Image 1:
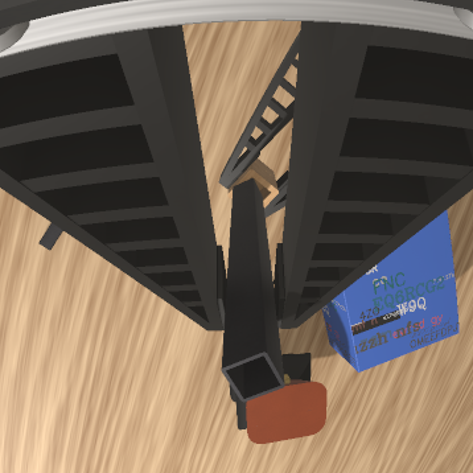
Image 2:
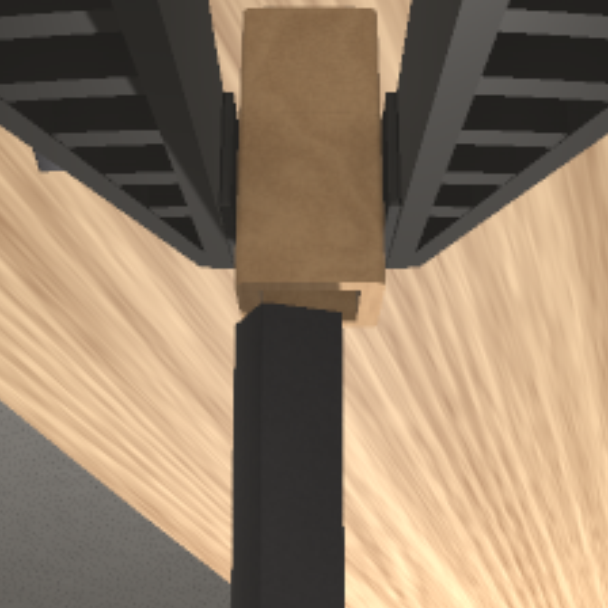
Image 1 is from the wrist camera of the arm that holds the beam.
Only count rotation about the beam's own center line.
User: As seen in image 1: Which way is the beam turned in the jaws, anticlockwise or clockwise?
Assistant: Anticlockwise

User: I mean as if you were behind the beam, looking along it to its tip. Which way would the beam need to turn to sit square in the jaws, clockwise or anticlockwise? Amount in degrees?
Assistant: 24° clockwise

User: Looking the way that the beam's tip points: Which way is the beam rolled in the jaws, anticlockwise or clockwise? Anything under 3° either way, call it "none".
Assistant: Anticlockwise
